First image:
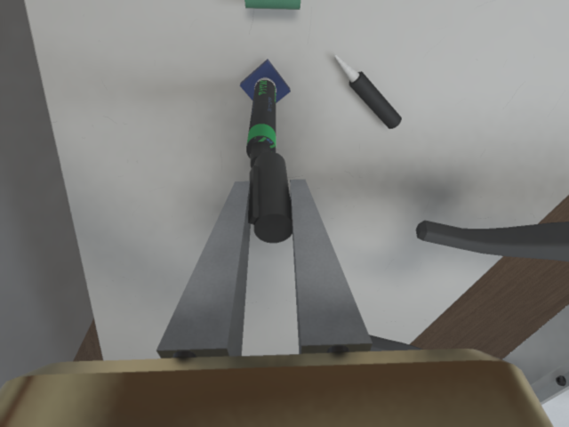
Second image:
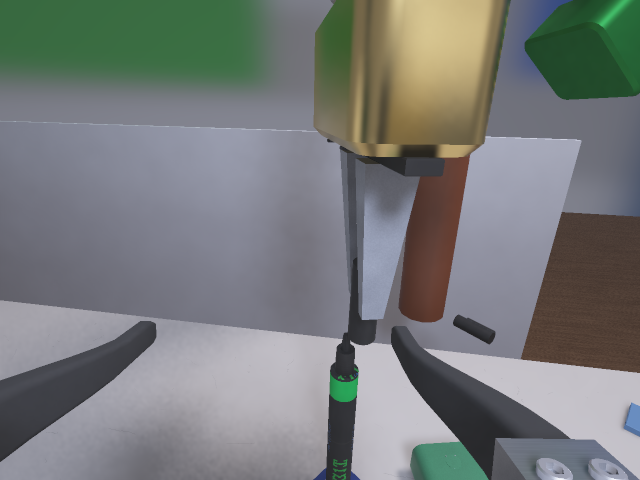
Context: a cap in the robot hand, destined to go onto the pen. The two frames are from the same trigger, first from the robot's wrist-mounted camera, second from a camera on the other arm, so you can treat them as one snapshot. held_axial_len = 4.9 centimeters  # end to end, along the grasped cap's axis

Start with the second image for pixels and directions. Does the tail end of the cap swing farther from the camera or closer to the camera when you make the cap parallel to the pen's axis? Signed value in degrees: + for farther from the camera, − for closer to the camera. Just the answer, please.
3

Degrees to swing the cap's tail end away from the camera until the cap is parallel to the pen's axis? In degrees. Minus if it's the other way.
3

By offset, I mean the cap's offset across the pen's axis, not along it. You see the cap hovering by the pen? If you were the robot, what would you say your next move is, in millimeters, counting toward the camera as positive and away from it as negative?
-4.1 mm

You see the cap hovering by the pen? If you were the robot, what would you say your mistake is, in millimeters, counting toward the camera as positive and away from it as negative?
+4.1 mm

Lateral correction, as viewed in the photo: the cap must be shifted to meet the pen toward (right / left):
Left

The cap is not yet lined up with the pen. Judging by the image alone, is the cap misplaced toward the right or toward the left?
Toward the right
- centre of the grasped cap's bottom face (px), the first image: [270, 165]
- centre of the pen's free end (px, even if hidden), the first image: [259, 175]
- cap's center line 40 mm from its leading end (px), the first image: [273, 214]
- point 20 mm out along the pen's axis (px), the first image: [257, 197]
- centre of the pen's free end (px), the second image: [346, 334]
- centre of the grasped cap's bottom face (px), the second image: [361, 336]
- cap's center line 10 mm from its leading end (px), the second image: [362, 322]
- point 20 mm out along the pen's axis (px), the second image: [348, 305]
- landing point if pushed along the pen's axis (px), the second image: [361, 339]
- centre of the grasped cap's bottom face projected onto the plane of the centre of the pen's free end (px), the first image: [270, 162]
